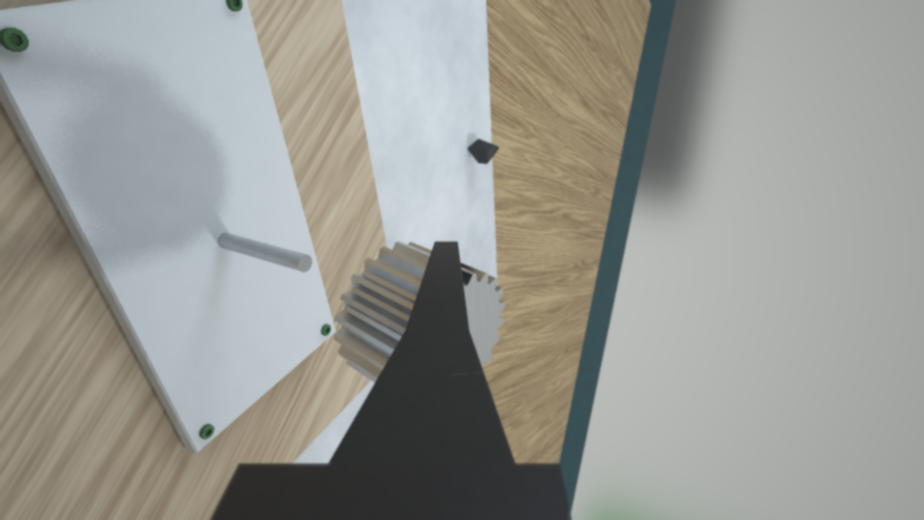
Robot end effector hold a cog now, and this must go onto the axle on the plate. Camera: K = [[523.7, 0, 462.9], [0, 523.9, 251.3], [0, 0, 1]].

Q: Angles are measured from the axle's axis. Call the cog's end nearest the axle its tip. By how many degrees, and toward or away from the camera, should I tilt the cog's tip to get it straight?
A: 4 degrees, toward the camera.

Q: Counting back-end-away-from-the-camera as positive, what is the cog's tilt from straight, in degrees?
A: -4 degrees

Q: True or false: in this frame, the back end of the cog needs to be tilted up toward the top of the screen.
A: True

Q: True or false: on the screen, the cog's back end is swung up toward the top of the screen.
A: False

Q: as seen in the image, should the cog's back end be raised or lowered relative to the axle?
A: it should be raised.

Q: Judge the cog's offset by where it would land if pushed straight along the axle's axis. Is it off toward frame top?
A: No

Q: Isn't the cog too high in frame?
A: No

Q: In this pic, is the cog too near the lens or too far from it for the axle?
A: Too far

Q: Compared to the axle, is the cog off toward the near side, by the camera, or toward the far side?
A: Toward the far side, 1.9 mm.
